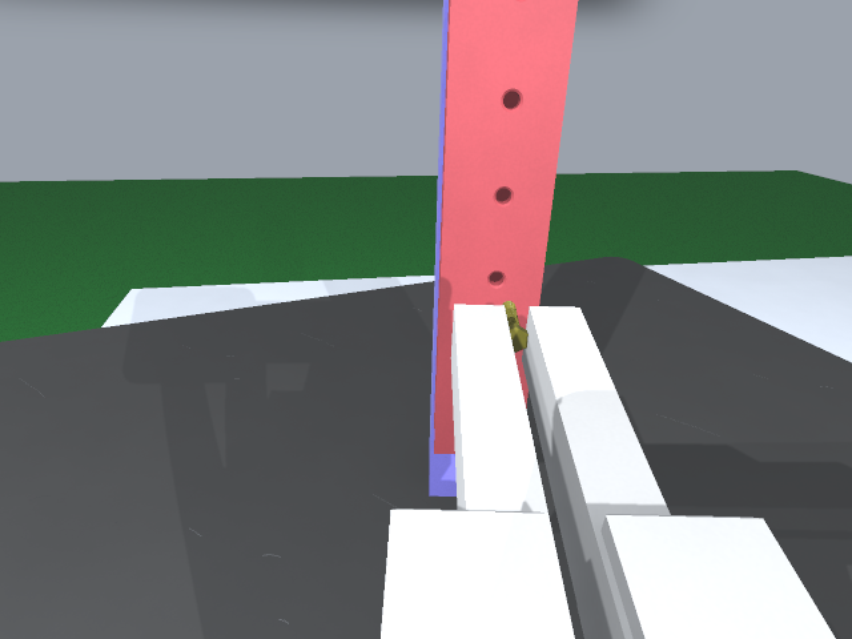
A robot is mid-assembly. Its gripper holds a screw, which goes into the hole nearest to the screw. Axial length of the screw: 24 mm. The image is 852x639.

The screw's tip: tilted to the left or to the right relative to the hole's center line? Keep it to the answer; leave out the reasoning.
right
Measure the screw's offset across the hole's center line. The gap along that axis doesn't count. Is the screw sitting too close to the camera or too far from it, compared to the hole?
Too far
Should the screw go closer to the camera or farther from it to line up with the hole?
Closer
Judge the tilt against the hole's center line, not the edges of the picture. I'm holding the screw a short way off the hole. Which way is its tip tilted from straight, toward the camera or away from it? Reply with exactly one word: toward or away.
away
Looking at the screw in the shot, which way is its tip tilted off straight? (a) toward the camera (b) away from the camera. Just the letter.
b
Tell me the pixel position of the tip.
(508, 306)
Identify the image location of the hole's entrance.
(496, 279)
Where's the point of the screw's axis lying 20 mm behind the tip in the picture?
(513, 335)
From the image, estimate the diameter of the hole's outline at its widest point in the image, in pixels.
15 px
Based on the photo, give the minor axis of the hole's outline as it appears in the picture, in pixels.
14 px
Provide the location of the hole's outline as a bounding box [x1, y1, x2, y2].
[489, 272, 504, 286]
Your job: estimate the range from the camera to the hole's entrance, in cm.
16.4 cm
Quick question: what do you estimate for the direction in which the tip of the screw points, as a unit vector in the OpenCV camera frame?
[0.07, -0.38, 0.92]
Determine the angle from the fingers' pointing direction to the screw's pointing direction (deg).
11 deg
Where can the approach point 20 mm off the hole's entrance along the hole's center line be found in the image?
(504, 307)
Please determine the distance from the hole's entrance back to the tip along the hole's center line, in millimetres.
12 mm
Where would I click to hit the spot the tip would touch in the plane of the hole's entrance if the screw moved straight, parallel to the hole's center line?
(503, 290)
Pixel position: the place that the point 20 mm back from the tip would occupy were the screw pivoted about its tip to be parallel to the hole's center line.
(518, 340)
